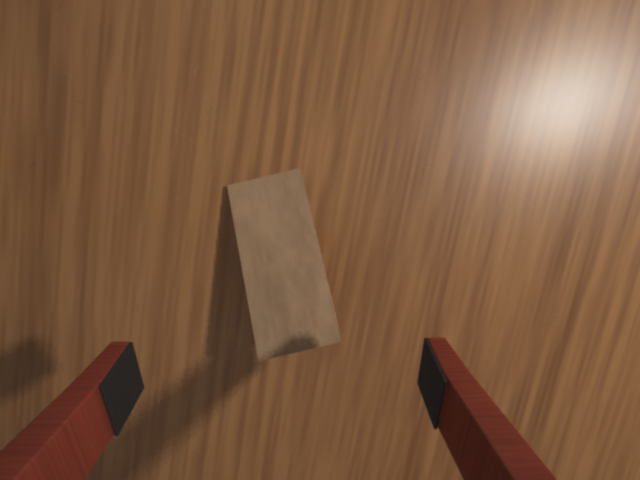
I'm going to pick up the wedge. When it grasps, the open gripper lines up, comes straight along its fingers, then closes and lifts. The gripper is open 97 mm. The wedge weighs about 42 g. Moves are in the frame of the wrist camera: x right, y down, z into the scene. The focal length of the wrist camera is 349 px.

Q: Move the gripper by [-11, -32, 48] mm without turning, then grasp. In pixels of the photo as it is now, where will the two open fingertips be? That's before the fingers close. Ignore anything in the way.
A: [168, 261] and [369, 260]

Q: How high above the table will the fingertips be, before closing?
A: 27 mm

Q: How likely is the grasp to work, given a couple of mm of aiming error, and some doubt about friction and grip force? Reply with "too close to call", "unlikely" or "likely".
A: unlikely

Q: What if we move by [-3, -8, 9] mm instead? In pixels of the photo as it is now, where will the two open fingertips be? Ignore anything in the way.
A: [143, 333] and [404, 330]

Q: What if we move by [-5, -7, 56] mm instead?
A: [187, 311] and [380, 309]

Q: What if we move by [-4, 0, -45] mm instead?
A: [12, 440] and [461, 430]

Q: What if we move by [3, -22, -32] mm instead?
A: [84, 321] and [466, 316]

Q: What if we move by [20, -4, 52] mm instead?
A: [235, 318] and [430, 316]

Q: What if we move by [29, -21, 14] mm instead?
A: [235, 297] and [485, 295]
